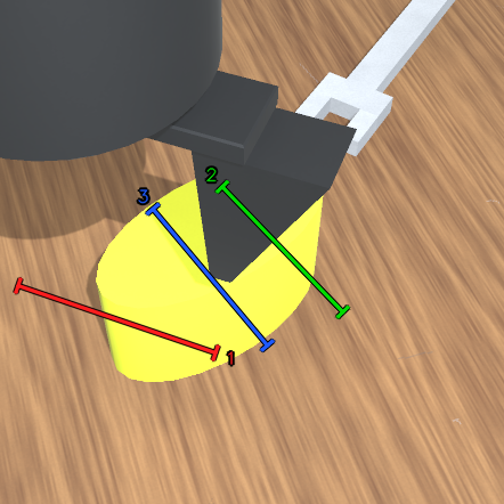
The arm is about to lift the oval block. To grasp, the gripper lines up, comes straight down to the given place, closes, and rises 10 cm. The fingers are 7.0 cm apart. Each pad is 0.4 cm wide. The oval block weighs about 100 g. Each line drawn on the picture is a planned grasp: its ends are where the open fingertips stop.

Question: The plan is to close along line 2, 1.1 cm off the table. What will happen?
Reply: It's held firmly, and lifts cleanly.
